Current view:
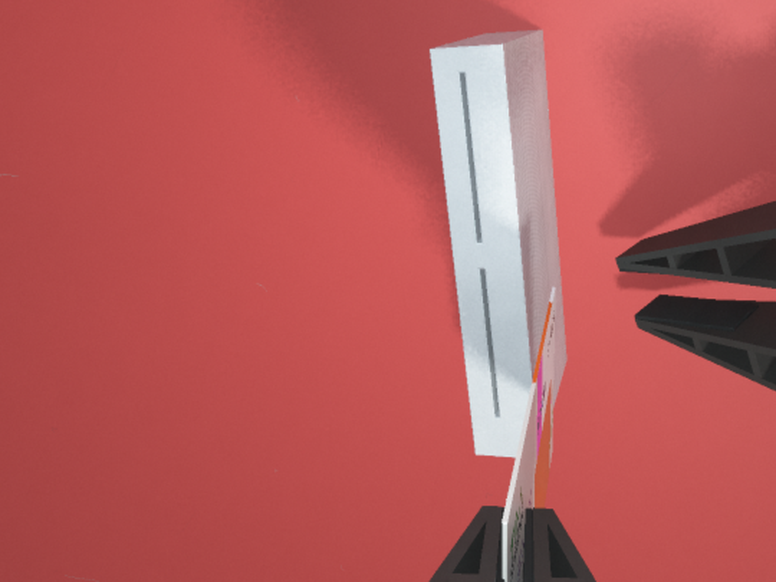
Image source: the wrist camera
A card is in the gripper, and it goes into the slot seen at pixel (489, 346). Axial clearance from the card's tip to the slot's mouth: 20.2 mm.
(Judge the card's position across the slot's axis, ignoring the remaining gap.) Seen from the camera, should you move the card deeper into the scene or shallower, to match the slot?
Deeper

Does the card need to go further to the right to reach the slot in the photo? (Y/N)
N

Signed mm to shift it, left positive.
21 mm

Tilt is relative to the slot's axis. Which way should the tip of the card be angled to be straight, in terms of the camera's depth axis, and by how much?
Toward the camera, 2°

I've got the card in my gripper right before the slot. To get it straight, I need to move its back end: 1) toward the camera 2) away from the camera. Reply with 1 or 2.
2

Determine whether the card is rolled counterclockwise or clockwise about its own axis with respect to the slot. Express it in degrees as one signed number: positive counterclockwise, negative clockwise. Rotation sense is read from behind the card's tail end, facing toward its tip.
-5

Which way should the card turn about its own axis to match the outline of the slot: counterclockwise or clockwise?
counterclockwise

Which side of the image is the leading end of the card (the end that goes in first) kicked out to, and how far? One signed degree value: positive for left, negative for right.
4°

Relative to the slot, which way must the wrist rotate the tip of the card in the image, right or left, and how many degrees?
Right, 4 degrees
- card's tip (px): (552, 371)
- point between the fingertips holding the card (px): (515, 550)
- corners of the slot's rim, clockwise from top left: (479, 271), (484, 271), (499, 416), (494, 416)
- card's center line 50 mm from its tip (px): (531, 497)
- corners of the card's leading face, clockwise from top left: (552, 291), (555, 291), (552, 445), (549, 445)
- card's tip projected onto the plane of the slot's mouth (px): (563, 336)
